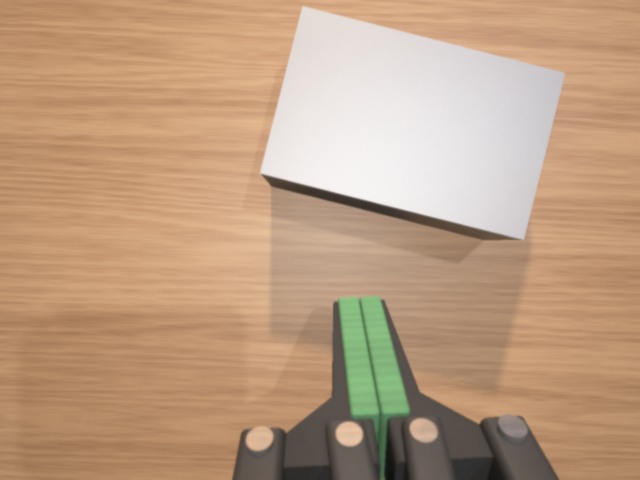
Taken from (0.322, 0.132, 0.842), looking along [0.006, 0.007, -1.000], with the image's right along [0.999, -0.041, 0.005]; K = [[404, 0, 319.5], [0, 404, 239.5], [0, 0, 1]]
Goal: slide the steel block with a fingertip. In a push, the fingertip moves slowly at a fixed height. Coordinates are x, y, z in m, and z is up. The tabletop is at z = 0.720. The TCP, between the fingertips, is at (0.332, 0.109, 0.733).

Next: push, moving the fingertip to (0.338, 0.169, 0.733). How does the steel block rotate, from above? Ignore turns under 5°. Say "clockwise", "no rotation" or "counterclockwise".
clockwise
